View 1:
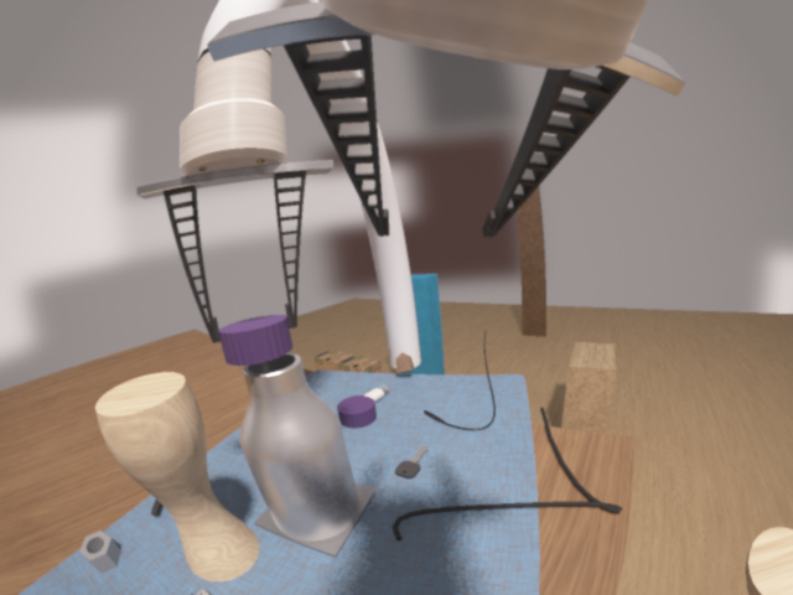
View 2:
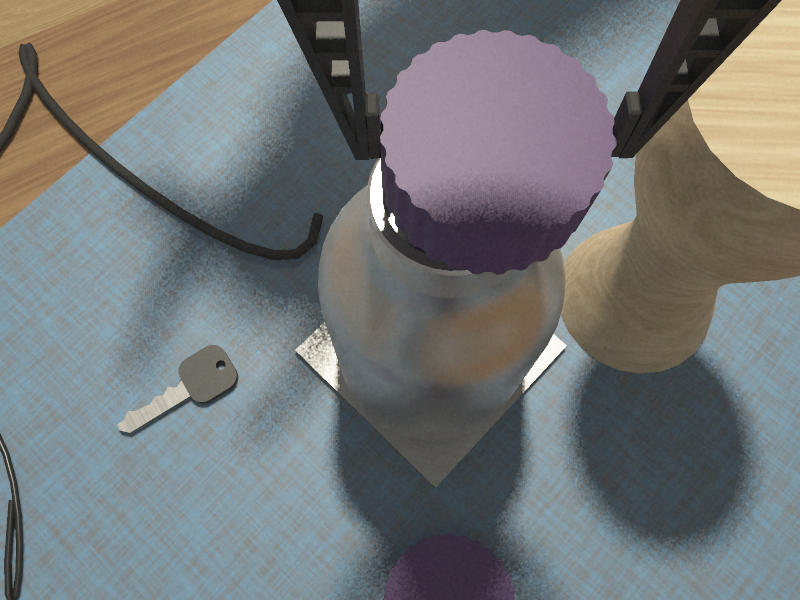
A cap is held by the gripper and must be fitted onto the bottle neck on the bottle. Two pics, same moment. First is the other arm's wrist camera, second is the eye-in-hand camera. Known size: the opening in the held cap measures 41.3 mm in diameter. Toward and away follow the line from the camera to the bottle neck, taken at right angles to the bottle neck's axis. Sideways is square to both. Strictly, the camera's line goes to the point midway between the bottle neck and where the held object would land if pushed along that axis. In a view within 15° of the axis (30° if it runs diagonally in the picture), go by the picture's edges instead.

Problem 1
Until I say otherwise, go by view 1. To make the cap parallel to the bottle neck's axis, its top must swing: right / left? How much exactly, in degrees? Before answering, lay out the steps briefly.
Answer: Bottom at x=259, y=353
20 mm back along its center line: x=252, y=323
If it were straight, that would be at x=252, y=323
The difference has a component of 0.3 px left
At about 1.53 px/mm, that's 0.3 / 1.53 = 0.2 mm
Its top leans asin(0.2 / 20) = 1° that way, so its bottom points right
So: 1° right

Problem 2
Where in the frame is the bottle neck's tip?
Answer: x=271, y=363

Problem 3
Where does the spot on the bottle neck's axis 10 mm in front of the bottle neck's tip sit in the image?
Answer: x=268, y=348

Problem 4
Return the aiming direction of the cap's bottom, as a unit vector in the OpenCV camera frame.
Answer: [0.13, 0.98, 0.16]

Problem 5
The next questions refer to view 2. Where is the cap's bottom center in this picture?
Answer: x=485, y=176

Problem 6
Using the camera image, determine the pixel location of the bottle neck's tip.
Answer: x=453, y=193

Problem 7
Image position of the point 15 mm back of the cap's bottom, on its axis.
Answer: x=494, y=142

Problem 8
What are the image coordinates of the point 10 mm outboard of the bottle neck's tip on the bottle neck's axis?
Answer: x=456, y=172

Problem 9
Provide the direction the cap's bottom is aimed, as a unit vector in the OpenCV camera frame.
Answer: [-0.01, 0.30, 0.96]

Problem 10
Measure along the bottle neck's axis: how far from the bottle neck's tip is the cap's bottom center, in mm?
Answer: 8.2 mm

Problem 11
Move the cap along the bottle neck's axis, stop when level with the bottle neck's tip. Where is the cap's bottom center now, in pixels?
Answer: x=481, y=194

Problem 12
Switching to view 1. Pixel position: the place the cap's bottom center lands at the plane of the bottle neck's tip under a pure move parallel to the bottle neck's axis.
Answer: x=262, y=365

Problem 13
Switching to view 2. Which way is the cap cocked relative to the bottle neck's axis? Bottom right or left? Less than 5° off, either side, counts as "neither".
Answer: neither
